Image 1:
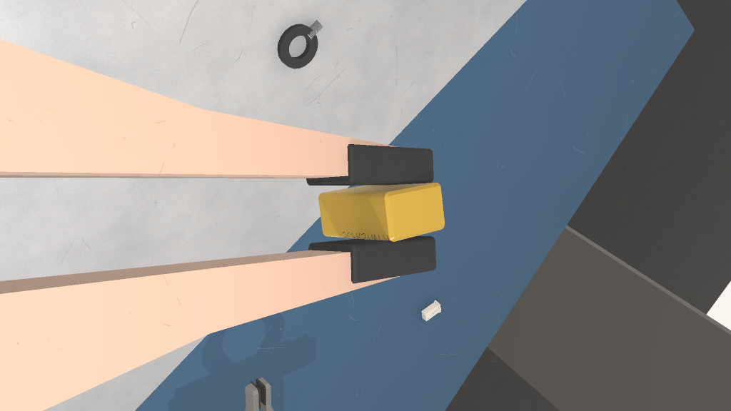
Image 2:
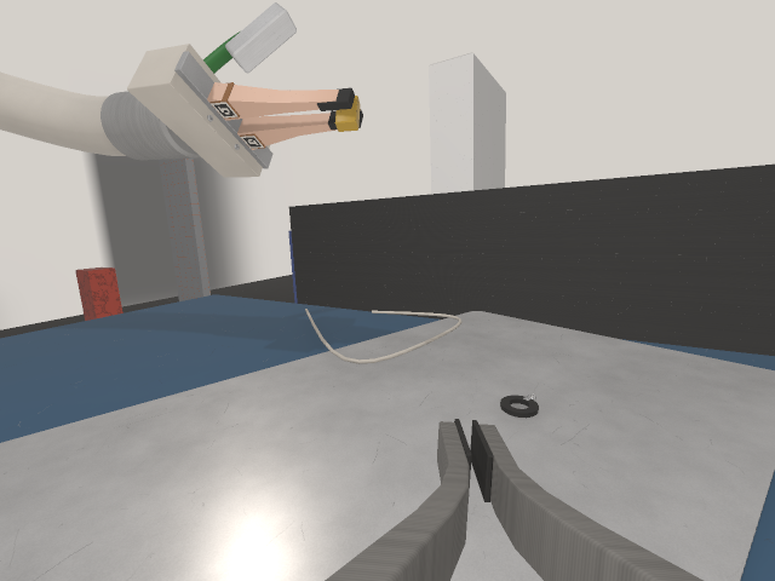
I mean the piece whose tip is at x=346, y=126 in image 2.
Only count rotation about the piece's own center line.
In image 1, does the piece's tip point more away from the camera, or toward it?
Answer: away
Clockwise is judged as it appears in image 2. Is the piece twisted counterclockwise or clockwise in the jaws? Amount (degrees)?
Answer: clockwise, 7 degrees
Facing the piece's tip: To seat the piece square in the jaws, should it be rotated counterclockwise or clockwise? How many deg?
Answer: counterclockwise, 7 degrees
